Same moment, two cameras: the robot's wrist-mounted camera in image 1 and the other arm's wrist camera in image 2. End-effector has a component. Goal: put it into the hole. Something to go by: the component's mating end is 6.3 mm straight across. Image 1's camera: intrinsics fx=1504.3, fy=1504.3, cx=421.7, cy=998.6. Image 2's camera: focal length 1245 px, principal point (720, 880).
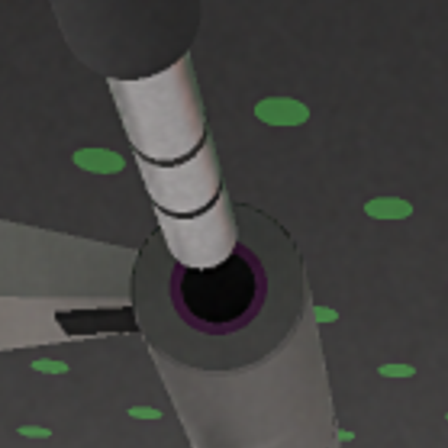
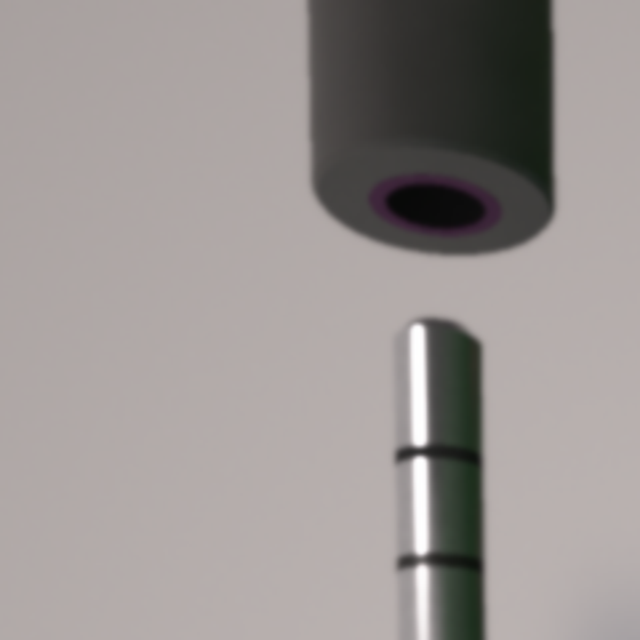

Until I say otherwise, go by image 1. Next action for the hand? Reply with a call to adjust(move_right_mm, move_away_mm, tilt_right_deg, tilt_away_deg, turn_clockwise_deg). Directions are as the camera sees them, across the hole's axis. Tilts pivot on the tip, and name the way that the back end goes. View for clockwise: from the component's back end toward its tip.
adjust(0.0, 0.0, 0, 0, 0)
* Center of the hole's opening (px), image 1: (218, 286)
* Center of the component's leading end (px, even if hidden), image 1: (203, 238)
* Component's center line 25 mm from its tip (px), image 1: (145, 56)
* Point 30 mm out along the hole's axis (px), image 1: (155, 88)
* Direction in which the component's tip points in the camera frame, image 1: [0.02, 0.02, 1.00]
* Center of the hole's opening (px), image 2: (435, 206)
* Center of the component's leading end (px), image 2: (437, 329)
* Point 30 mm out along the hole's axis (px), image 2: (442, 629)
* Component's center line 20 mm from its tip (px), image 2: (441, 609)
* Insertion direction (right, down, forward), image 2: [0.00, -1.00, -0.06]
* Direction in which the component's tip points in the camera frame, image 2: [0.00, -1.00, -0.06]
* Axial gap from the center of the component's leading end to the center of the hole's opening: 9 mm
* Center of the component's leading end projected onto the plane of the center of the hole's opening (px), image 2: (435, 206)
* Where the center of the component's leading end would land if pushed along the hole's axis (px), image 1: (218, 286)
